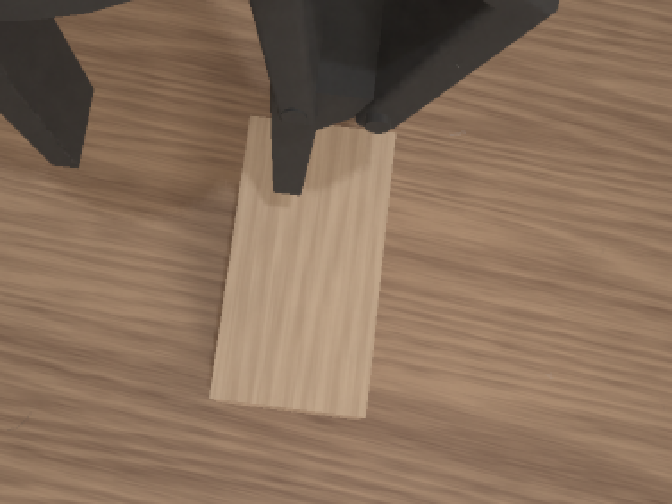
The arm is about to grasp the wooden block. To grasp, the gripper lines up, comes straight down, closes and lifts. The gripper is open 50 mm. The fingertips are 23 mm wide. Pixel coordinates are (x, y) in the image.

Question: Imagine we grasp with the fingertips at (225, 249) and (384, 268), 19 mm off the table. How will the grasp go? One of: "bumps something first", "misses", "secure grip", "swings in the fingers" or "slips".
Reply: secure grip
